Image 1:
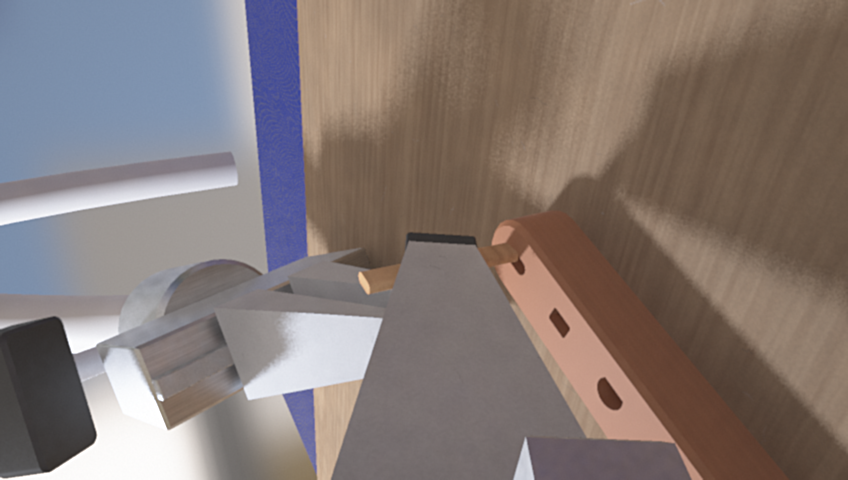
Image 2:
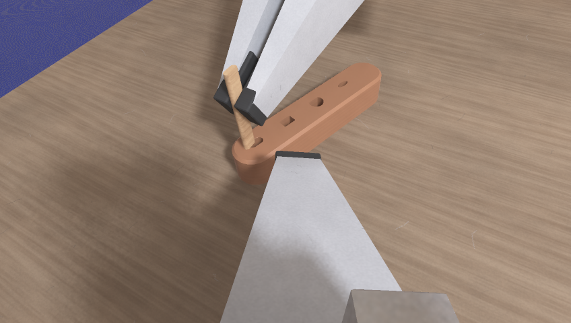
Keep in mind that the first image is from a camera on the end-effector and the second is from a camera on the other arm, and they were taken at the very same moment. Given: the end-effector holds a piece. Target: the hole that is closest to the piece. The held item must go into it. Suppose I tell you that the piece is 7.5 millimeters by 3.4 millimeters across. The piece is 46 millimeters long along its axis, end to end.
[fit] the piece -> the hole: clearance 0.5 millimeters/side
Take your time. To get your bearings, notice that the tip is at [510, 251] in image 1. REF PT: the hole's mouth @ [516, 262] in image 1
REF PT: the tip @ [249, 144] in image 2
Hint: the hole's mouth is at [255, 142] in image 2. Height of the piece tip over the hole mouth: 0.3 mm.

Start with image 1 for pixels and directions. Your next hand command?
Twist the piece 16° clockwise, as seen from its tail end. Move the piece 3.3 mm down in the image and 1.1 mm closer to the camera. Then slide it straight in.
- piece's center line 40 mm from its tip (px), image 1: [385, 278]
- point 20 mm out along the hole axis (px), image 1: [457, 277]
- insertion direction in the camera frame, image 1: [0.87, -0.19, 0.45]
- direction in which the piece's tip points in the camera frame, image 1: [0.88, -0.16, 0.44]
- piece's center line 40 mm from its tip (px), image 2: [233, 81]
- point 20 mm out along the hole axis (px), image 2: [250, 113]
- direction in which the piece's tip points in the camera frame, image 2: [0.09, 0.62, 0.78]
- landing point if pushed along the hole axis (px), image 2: [249, 144]
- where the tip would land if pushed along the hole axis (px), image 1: [511, 251]

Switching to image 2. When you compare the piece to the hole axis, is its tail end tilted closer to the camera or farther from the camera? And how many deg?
0°
